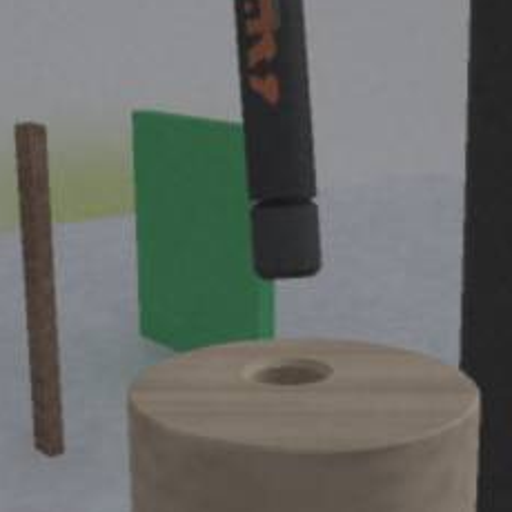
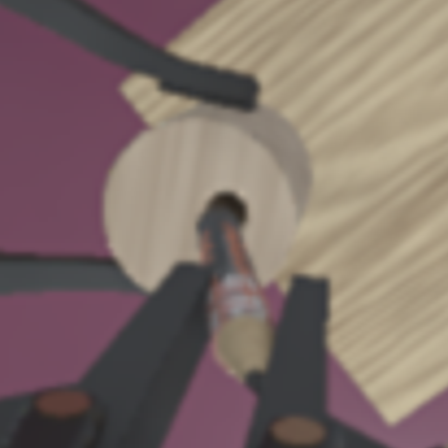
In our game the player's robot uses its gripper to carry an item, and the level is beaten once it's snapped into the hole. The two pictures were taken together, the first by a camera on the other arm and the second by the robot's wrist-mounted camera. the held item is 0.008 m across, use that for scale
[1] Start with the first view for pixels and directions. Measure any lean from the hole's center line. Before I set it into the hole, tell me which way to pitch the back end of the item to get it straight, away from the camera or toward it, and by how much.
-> Toward the camera by 12°
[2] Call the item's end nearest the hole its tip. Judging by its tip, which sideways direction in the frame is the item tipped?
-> Right
